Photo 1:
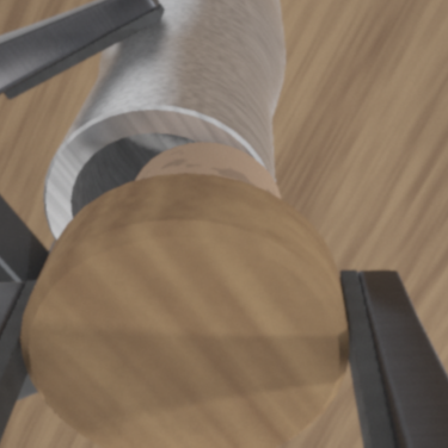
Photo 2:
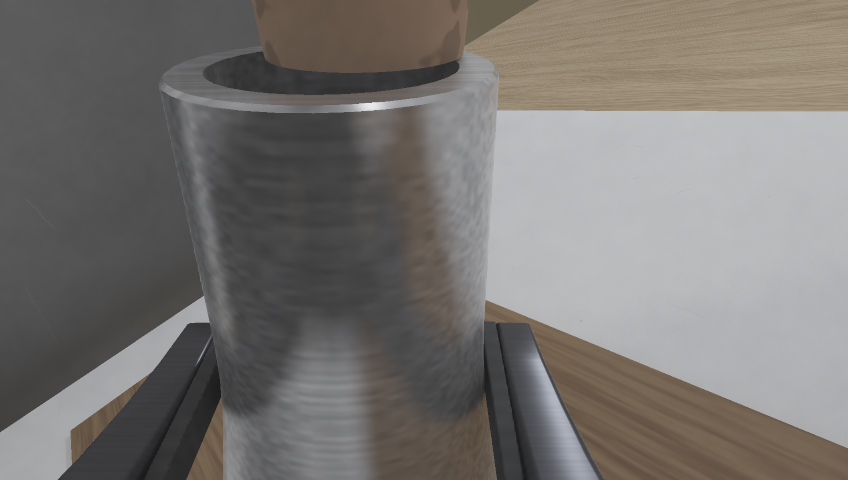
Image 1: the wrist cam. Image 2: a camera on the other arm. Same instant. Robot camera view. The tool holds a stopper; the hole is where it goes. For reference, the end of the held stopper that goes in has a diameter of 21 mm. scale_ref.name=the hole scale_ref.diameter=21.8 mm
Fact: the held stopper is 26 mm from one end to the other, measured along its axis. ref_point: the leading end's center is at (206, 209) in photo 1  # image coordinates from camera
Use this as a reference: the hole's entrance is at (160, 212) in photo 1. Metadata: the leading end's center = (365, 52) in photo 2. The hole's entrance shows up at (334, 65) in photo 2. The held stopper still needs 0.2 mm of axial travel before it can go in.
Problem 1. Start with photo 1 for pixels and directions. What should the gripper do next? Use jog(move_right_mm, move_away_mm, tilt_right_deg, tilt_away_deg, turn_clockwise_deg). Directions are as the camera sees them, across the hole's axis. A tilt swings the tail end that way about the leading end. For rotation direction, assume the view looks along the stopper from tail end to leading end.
jog(-5.4, 1.6, 0, 0, 0)
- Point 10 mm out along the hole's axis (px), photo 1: (149, 261)
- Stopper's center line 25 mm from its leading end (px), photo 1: (187, 357)
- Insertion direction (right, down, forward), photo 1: [-0.03, -0.47, 0.88]
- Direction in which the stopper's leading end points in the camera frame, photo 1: [-0.03, -0.47, 0.88]
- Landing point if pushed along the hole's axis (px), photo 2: (365, 54)
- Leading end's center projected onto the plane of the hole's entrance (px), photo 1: (206, 208)
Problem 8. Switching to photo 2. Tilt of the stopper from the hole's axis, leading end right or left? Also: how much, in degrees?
0°
